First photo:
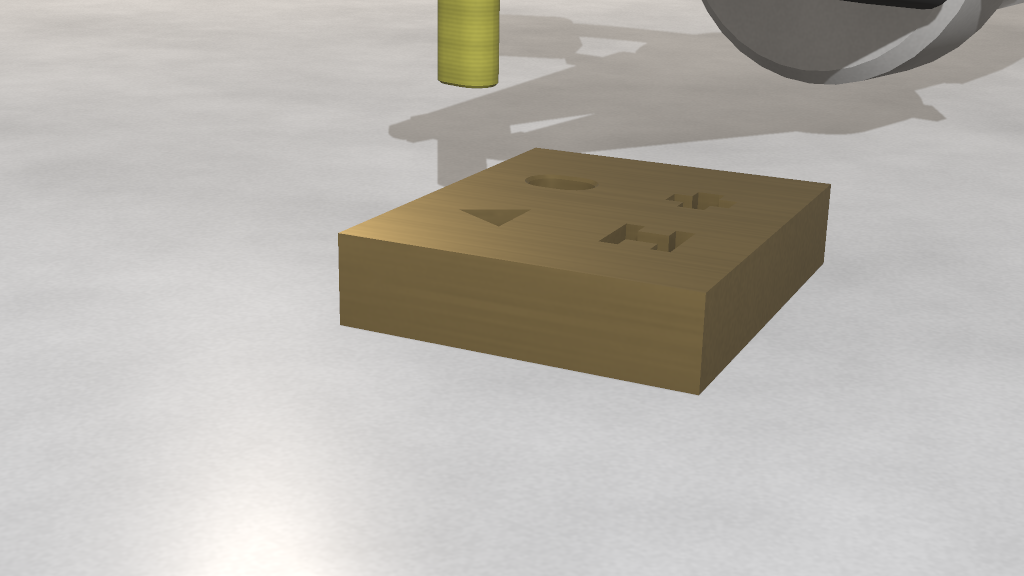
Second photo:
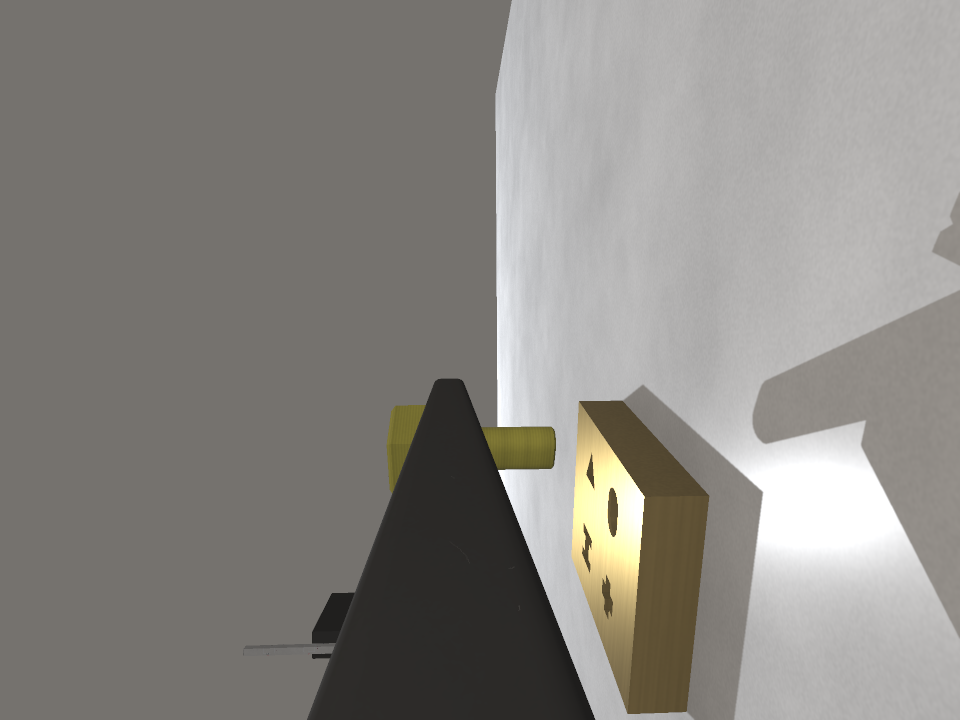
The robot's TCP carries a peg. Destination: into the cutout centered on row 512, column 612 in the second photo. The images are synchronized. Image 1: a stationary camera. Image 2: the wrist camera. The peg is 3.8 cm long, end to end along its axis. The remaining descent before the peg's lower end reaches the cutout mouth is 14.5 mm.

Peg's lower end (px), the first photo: [467, 83]
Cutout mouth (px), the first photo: [561, 182]
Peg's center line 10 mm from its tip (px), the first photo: [468, 19]
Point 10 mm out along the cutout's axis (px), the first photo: [563, 119]
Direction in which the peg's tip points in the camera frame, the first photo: [-0.02, 0.95, 0.31]
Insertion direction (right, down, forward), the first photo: [-0.02, 0.95, 0.31]
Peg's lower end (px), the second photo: [553, 447]
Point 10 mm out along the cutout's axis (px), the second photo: [571, 512]
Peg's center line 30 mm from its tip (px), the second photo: [425, 449]
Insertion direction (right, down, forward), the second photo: [1.00, -0.01, 0.05]
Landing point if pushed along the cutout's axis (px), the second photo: [614, 446]
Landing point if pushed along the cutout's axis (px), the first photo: [467, 173]
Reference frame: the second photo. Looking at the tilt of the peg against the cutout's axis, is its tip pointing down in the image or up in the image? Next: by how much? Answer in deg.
0 degrees
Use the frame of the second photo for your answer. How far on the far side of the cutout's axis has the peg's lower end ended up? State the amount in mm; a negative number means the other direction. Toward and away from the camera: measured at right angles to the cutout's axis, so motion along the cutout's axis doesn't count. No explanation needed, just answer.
-4.7
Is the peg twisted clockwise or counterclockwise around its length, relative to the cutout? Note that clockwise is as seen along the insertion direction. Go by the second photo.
Clockwise
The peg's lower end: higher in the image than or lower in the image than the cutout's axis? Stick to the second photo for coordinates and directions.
Higher
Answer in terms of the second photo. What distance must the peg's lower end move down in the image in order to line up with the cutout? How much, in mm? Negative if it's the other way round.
15.2
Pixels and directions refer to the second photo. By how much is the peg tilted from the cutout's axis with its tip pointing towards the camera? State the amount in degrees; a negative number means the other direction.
0
